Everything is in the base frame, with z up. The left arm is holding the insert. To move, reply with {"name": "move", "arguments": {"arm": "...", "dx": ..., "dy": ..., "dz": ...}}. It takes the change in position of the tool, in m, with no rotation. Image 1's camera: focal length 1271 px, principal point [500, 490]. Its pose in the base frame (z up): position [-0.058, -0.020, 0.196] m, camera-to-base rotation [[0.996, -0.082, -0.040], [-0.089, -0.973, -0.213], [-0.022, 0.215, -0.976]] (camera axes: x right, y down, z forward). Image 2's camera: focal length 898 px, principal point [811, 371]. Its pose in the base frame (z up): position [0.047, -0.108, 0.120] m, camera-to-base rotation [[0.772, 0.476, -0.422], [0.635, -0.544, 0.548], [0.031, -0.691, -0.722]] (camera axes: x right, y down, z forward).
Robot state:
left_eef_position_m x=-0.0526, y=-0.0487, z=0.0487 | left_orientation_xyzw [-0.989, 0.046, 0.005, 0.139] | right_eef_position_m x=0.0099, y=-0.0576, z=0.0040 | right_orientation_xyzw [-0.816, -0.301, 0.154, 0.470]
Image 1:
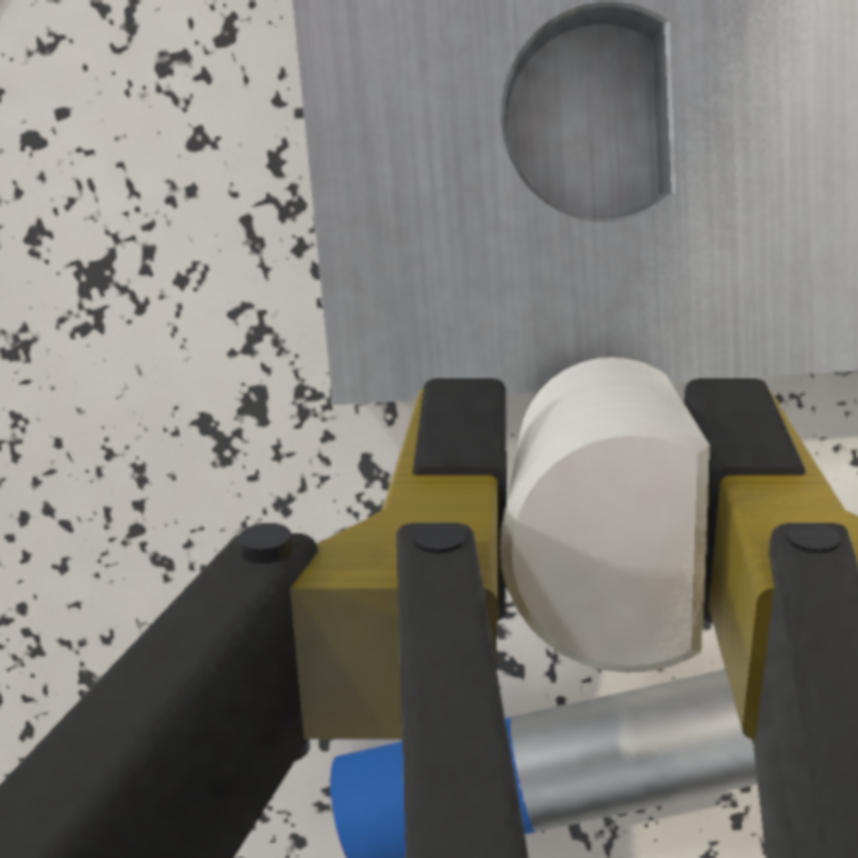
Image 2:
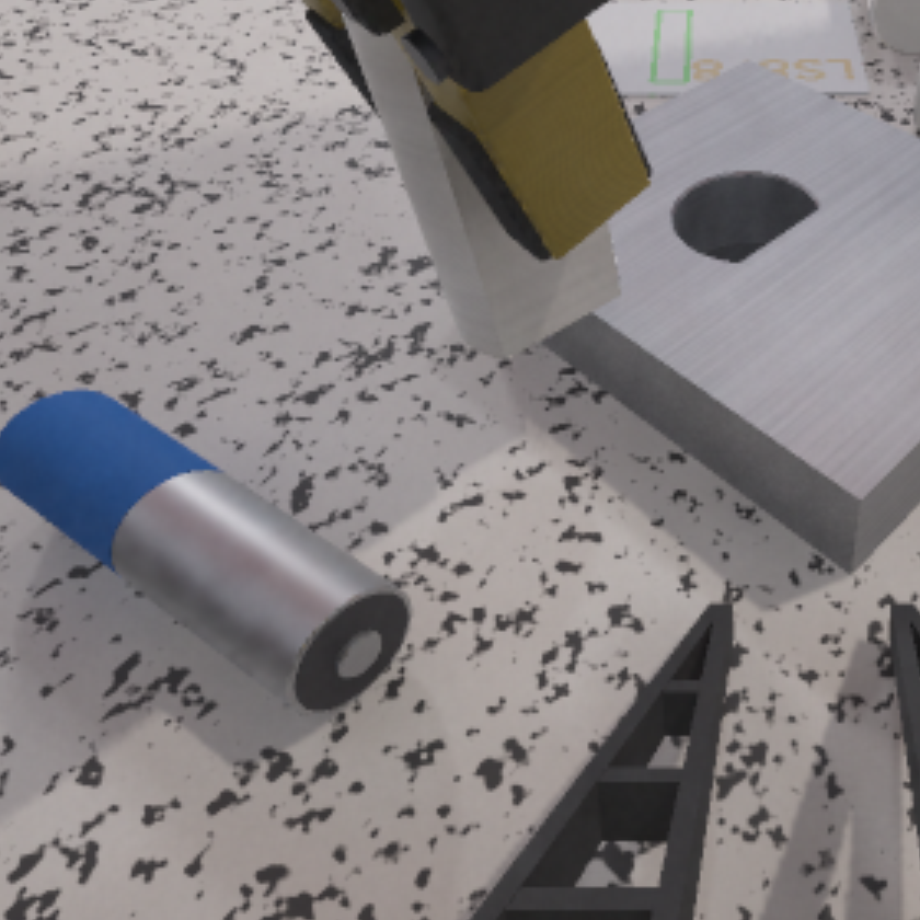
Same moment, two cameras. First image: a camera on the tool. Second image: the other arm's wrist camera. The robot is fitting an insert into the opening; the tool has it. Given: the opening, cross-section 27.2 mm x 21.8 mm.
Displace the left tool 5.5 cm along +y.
{"name": "move", "arguments": {"arm": "left", "dx": 0.0000, "dy": 0.0550, "dz": 0.0000}}
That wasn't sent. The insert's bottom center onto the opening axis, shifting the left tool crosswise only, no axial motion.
{"name": "move", "arguments": {"arm": "left", "dx": 0.0029, "dy": 0.0443, "dz": 0.0000}}
